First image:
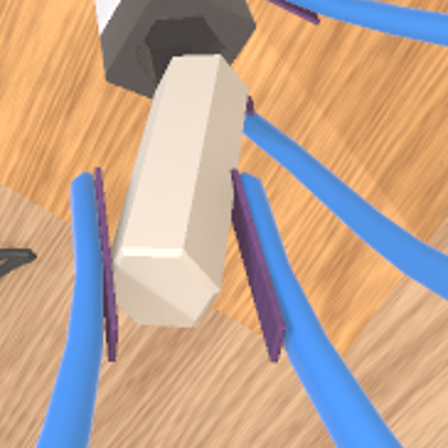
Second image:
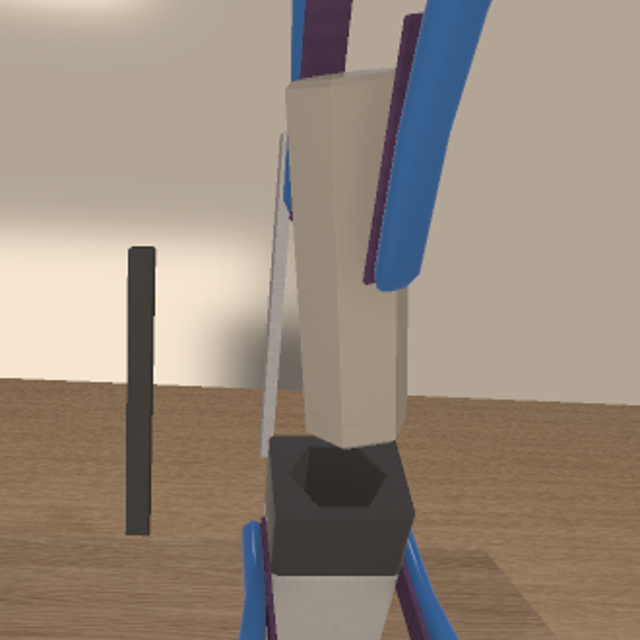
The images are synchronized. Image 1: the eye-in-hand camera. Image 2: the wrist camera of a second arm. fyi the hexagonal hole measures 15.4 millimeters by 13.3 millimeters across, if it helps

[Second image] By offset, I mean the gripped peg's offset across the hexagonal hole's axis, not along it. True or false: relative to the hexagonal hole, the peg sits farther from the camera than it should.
False
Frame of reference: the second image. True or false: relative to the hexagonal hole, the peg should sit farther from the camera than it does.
True
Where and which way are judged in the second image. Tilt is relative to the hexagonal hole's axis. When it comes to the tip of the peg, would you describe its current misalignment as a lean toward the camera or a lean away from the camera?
Toward
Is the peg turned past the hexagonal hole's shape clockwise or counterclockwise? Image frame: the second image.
counterclockwise
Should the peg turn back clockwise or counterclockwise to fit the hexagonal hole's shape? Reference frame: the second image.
clockwise
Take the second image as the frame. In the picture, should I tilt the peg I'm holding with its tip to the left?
Yes
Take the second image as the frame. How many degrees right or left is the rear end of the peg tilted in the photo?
10° left.
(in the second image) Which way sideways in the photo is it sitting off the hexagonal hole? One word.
right
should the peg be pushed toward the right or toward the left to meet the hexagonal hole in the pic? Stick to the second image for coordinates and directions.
toward the left
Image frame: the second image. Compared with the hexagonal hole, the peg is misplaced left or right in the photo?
Right
